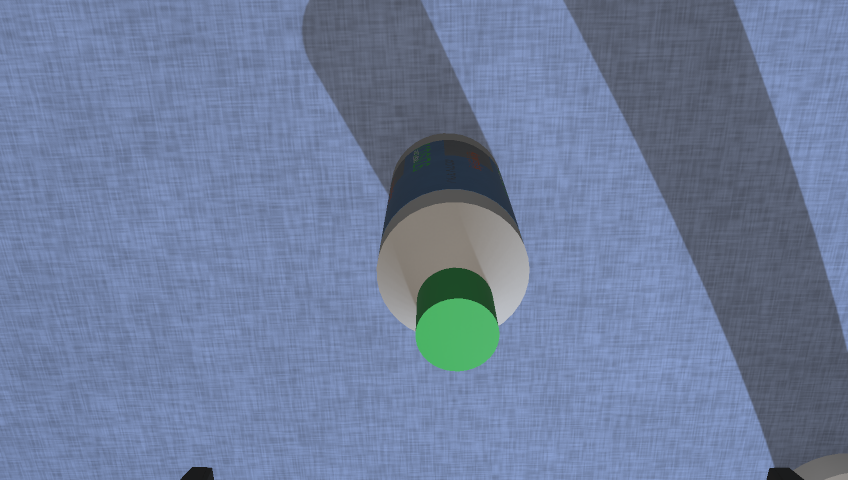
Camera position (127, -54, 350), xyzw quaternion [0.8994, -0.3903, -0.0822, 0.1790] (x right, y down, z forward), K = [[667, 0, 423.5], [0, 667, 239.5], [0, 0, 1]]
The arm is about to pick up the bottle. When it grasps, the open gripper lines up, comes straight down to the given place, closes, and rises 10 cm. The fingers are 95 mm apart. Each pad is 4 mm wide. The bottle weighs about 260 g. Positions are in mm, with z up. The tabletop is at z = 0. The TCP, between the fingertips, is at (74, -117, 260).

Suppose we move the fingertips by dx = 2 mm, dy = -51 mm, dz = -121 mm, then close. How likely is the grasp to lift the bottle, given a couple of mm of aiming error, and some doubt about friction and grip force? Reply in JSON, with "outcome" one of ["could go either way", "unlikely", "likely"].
{"outcome": "unlikely"}
